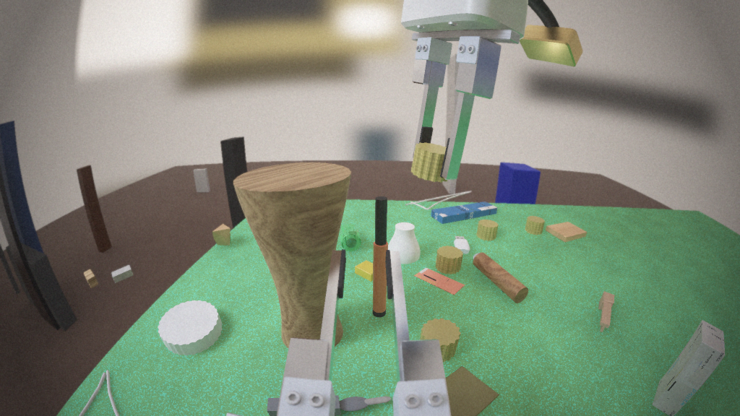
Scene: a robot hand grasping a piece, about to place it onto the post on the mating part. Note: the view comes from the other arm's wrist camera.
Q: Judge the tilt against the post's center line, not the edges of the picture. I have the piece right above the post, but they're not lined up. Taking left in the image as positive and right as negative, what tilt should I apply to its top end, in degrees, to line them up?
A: 8°
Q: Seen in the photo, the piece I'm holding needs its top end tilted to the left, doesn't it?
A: Yes
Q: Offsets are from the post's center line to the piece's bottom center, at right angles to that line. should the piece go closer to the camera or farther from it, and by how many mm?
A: closer to the camera, 15 mm
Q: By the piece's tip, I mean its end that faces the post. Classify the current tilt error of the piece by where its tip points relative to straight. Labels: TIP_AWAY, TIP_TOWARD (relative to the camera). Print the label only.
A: TIP_AWAY
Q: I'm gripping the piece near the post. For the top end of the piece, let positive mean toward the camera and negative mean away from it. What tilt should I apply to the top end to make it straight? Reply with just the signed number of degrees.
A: -6
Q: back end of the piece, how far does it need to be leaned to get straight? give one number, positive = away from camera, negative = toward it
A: +6°
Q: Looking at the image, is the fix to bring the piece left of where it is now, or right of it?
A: The fix is to bring it left.
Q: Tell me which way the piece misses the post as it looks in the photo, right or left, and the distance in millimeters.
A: Right, 34 millimeters
